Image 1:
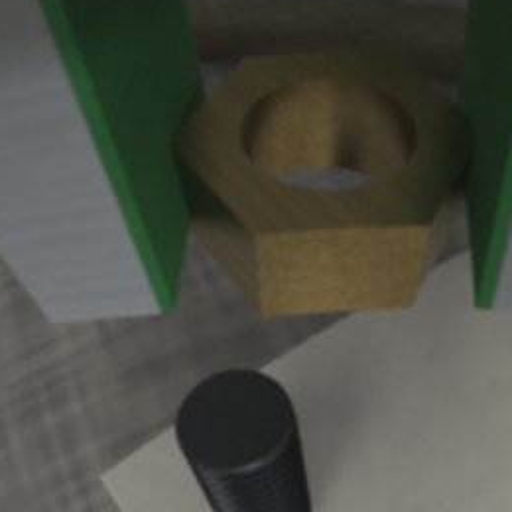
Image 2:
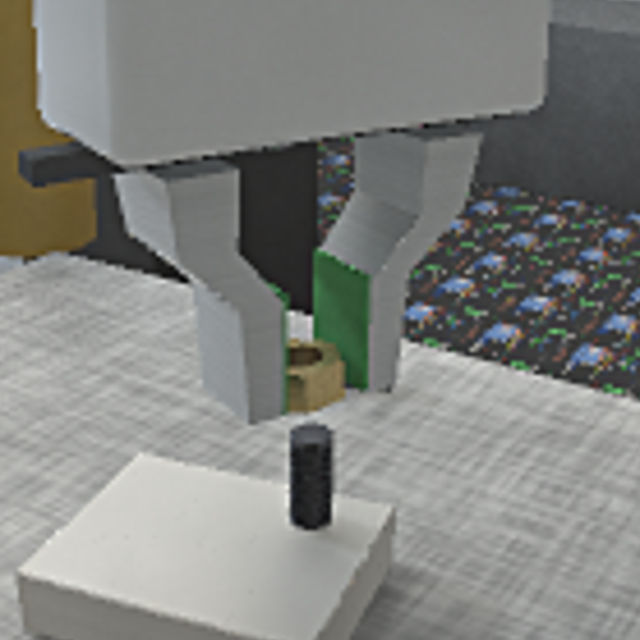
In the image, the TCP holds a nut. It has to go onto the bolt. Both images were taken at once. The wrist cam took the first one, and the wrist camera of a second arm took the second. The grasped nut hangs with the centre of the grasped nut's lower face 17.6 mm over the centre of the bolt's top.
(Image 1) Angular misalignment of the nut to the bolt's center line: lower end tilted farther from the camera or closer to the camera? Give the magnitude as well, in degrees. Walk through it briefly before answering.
Lower end at (325, 218)
10 mm back along its center line: (328, 131)
If it were straight, that would be at (318, 127)
The difference has a component of 5.2 px closer to the camera
At about 8.67 px/mm, that's 5.2 / 8.67 = 0.6 mm
Its rear end leans asin(0.6 / 10) = 3° that way, so its lower end points farther from the camera
So: farther, 3°

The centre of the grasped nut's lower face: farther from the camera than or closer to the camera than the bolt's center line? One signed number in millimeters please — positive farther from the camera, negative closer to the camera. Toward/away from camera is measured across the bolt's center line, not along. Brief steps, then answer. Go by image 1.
Image 1: lower end at (325, 218), bolt at (233, 417)
Image 2: lower end at (301, 395), bolt at (312, 433)
Let g be the gap along the axis, d the offset away from image 1's camera, and s the offset to the right in image 1
s ≈ 11.0 mm
In image 1 it looks 13.5 mm out along the axis: 0.5 g + 0.86 d - 0.13 s = 13.5
In image 2 it looks 9.2 mm out along the axis: 0.88 g - 0.34 d - 0.34 s = 9.2
Solving: g = 17.5 mm, d = 7.2 mm
So: 7.2

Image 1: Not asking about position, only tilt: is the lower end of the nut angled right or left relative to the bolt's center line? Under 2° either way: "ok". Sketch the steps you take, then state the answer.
Lower end at (325, 218)
10 mm back along its center line: (328, 131)
If it were straight, that would be at (318, 127)
The difference has a component of 8.6 px right
At about 14.31 px/mm, that's 8.6 / 14.31 = 0.6 mm
Its rear end leans asin(0.6 / 10) = 3° that way, so its lower end points left
So: left
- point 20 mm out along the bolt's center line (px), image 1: (191, 292)
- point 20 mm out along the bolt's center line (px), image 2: (313, 363)
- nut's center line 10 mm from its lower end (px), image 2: (298, 357)
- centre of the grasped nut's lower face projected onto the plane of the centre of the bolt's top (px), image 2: (300, 458)
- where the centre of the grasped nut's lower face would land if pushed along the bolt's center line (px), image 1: (333, 336)

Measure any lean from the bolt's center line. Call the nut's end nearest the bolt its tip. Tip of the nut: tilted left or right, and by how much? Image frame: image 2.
Right by 5°

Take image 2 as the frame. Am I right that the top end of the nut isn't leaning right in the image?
Yes

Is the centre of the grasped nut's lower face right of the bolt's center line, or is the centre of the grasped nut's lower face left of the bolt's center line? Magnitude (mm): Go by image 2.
left, 2.8 mm

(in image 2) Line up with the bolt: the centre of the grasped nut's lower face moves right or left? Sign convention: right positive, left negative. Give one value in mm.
2.8
